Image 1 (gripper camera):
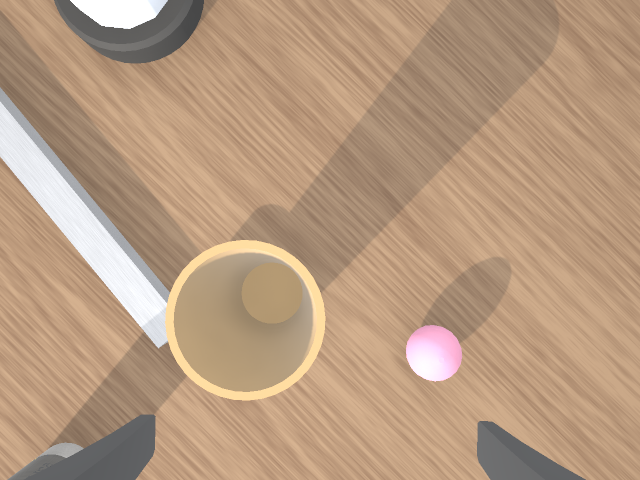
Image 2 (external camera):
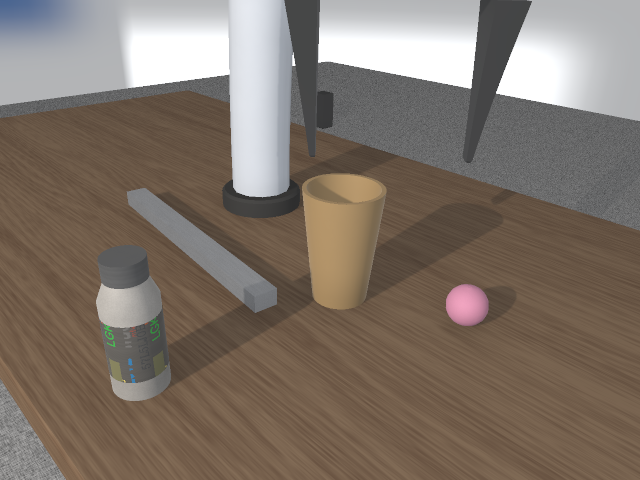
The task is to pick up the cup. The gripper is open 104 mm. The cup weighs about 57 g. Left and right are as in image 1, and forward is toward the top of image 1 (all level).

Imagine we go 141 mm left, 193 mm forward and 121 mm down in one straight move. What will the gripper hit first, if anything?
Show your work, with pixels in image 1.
Path of the gripper's tip: (316, 436) to (92, 34)
Height above the table: 134 mm to 13 mm
Nothing is in the way.
Answer: Nothing
